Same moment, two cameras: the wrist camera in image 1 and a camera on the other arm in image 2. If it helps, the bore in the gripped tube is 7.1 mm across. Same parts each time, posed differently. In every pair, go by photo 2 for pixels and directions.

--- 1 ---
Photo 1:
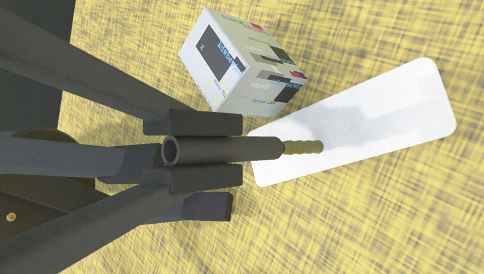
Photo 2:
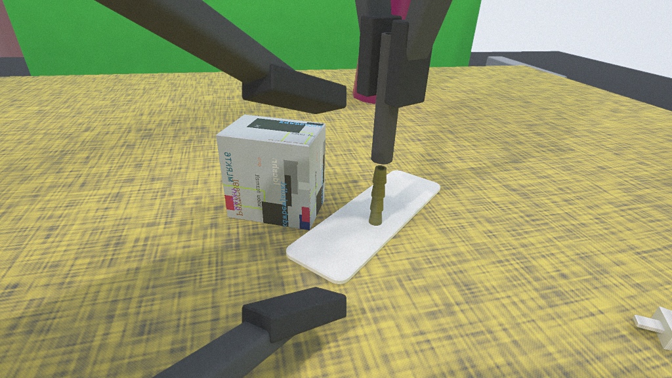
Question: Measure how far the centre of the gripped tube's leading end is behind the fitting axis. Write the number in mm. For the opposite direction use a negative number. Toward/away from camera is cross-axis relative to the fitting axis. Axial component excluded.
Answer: 0.0
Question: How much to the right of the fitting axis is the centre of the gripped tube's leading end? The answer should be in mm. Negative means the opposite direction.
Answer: 0.0
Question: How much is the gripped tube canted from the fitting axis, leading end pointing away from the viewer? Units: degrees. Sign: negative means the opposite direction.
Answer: 0
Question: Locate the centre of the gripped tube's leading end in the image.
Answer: (381, 159)
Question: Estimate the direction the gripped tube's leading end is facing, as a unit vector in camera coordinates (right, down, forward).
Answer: [-0.03, 0.86, 0.50]
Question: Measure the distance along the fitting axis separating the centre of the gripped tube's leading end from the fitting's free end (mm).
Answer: 4.0 mm

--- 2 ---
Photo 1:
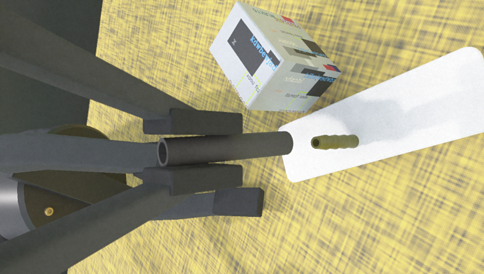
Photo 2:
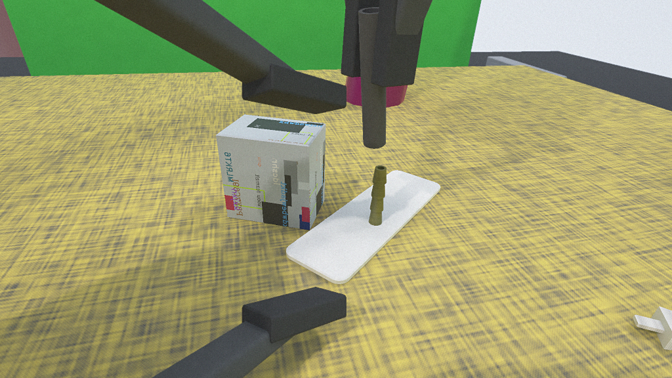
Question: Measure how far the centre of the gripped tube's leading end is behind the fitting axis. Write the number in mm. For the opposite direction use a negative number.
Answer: -3.5
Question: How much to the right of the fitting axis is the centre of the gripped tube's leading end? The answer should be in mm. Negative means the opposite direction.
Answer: -3.8
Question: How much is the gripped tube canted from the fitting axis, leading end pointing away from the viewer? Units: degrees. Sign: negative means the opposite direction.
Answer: 8
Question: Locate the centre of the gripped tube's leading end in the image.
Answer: (374, 143)
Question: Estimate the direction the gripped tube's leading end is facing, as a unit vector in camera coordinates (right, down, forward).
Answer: [0.07, 0.79, 0.61]
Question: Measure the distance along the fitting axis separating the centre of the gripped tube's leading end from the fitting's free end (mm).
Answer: 13.2 mm
